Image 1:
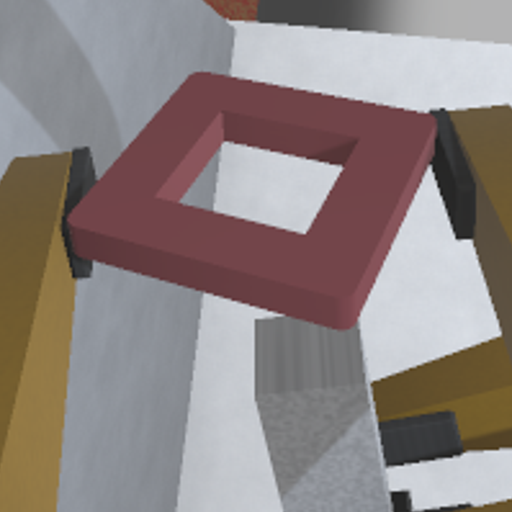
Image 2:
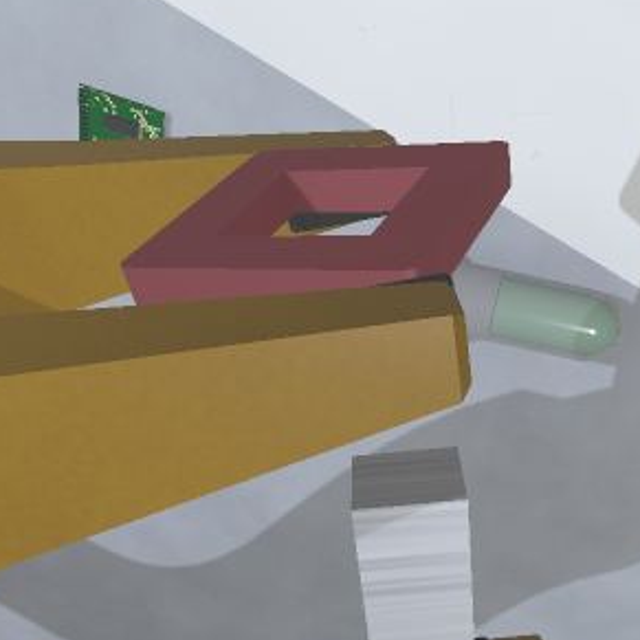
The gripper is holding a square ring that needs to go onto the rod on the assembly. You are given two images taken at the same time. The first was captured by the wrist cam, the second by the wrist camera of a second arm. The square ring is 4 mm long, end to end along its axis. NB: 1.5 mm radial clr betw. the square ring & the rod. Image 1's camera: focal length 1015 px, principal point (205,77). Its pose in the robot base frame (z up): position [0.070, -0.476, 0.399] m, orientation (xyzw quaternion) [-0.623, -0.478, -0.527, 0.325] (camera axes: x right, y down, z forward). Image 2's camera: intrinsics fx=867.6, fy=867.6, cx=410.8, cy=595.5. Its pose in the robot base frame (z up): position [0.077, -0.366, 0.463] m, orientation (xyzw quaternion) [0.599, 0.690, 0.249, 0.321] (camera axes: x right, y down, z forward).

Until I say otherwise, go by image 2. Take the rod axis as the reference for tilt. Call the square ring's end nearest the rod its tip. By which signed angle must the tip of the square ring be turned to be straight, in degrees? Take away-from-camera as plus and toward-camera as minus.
-7°

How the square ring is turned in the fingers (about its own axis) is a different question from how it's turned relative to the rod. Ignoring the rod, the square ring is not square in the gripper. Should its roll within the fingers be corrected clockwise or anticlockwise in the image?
Anticlockwise

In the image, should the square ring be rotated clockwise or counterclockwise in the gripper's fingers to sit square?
counterclockwise

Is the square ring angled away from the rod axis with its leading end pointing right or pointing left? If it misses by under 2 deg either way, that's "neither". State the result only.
Right

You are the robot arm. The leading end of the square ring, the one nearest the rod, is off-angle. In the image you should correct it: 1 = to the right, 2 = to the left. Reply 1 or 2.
2

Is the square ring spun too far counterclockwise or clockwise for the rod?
Clockwise

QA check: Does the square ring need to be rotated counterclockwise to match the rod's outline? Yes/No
Yes

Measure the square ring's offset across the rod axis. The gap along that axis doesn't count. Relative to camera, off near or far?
Far

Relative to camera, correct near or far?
Near

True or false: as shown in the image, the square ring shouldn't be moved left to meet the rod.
True
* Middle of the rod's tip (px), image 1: (307,349)
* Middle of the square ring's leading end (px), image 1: (261,199)
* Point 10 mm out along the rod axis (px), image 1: (293,285)
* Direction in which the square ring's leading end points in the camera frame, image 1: [0.08, 0.84, 0.53]
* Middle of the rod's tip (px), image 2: (407,476)
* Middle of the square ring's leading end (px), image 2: (333,244)
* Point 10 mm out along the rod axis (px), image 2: (399,396)
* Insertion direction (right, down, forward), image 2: [0.08, 0.80, 0.59]
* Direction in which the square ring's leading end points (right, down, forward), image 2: [0.14, 0.71, 0.69]
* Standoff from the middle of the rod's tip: 26.3 mm
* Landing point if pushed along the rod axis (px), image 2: (362,477)
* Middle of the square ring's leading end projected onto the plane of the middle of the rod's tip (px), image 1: (302,382)

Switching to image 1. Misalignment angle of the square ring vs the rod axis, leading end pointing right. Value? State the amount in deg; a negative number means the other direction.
-7

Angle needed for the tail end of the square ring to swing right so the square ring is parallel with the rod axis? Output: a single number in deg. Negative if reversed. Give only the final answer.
-7
